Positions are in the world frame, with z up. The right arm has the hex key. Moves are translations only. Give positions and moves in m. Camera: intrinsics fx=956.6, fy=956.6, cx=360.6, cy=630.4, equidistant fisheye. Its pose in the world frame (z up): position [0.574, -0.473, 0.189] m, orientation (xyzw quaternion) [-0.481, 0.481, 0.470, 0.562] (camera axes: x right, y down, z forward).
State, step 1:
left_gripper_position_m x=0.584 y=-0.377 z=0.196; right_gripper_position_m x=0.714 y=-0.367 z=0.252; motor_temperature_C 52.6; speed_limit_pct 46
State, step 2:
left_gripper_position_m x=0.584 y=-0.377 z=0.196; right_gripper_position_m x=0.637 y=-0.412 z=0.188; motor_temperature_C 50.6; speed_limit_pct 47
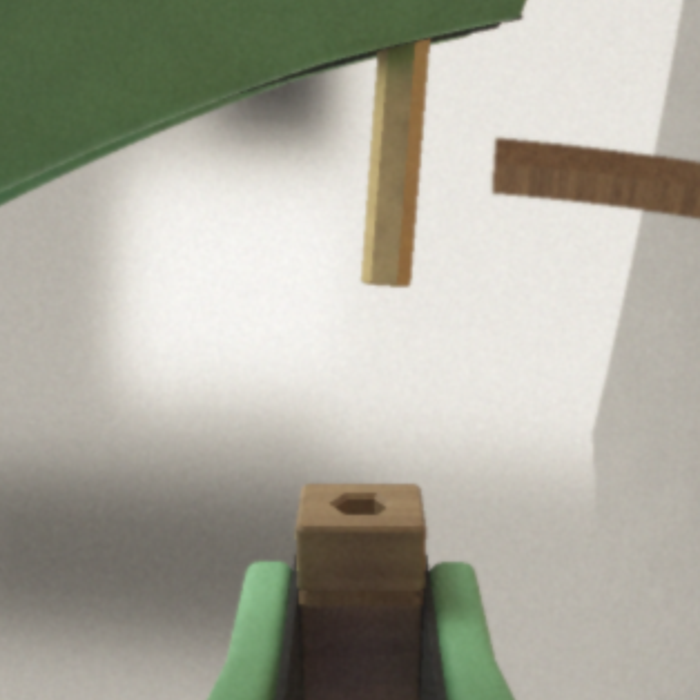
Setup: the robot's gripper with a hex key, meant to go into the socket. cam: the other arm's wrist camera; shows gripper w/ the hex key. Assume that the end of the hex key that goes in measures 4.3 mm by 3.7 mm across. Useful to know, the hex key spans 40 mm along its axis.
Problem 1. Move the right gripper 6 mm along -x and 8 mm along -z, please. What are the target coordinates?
x=0.631 y=-0.412 z=0.180
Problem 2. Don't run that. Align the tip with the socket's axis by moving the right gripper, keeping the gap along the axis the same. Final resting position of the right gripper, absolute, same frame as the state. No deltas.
x=0.637 y=-0.412 z=0.190
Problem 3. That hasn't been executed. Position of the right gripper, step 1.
x=0.714 y=-0.367 z=0.252
